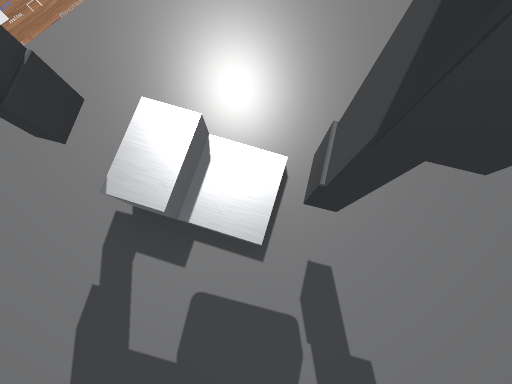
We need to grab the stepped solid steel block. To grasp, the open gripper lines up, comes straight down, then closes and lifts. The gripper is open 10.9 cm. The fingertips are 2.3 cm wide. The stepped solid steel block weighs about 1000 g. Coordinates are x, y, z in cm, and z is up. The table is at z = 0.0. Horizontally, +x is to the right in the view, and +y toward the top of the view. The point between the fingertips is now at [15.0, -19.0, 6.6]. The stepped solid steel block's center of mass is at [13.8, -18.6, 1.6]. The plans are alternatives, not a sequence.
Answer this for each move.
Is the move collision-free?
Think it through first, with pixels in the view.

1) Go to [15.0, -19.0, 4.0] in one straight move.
Path of the gripper's tip: [189, 149] to [200, 167]
Height above the table: 6.6 cm to 4.0 cm
Nothing is in the way.
Answer: Yes.

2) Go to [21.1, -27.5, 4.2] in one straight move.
Path of the gripper's tip: [189, 149] to [322, 343]
Height above the table: 6.6 cm to 4.2 cm
Nothing is in the way.
Answer: Yes.
